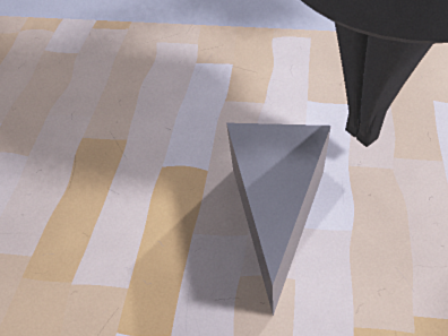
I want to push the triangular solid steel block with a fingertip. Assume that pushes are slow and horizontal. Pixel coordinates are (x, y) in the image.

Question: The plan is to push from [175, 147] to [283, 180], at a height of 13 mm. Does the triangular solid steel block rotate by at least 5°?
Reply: Yes.

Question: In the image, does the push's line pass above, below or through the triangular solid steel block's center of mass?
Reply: Above it

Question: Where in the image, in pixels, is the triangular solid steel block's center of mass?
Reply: [276, 193]
